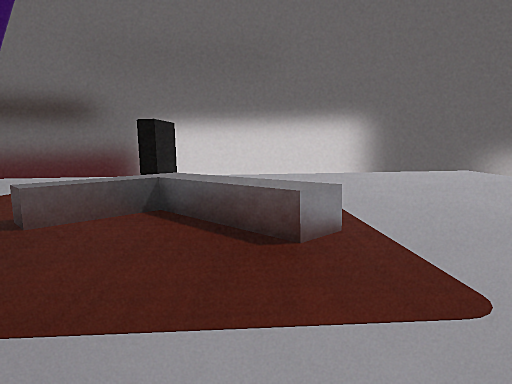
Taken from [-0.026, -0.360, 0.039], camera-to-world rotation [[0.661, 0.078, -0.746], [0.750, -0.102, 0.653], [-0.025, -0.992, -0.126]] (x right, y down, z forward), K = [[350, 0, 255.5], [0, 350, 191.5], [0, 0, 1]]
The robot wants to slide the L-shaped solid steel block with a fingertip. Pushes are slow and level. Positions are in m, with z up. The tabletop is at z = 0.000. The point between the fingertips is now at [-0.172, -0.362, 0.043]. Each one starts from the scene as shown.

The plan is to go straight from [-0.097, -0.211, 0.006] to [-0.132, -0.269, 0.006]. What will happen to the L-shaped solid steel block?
It slides, and turns clockwise by about 15° (seen from above).

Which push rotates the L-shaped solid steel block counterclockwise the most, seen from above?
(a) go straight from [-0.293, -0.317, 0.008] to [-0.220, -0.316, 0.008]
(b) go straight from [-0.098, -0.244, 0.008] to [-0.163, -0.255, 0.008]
(a)

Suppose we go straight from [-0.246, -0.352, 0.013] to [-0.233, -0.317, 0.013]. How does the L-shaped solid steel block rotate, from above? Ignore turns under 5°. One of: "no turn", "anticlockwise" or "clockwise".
no turn

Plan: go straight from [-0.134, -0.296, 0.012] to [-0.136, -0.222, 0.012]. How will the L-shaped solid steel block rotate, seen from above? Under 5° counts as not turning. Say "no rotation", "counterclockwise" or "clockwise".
counterclockwise

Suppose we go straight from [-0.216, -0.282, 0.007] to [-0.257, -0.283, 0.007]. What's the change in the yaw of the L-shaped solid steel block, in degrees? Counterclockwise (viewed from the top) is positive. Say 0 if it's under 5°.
-9
